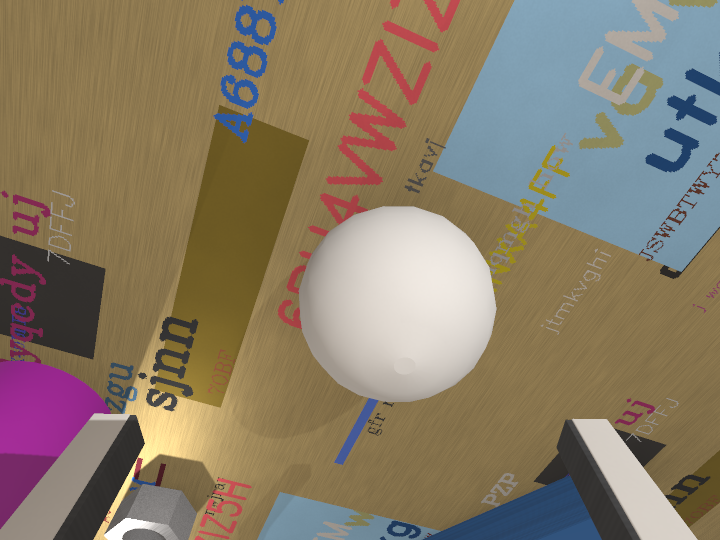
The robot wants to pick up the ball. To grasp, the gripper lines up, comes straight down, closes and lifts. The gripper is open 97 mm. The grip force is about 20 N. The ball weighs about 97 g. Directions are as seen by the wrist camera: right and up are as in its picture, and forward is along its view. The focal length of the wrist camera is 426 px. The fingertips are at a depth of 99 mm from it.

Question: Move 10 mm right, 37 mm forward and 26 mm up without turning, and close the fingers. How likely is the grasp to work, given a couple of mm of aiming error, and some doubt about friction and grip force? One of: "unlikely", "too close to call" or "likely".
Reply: too close to call

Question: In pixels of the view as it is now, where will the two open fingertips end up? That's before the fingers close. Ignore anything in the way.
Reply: (234, 302) and (538, 306)

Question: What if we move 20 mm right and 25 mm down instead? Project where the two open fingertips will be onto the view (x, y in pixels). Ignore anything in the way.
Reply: (227, 535) and (645, 538)

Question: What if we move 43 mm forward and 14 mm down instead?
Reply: (207, 422) and (499, 425)

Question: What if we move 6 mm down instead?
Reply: (141, 455) and (560, 459)

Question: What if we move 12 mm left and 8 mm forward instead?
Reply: (111, 416) and (499, 420)

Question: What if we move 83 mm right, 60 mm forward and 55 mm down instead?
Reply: (448, 516) and (707, 518)

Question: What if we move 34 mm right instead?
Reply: (287, 428) and (703, 433)

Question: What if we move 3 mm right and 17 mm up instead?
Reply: (154, 354) and (572, 359)
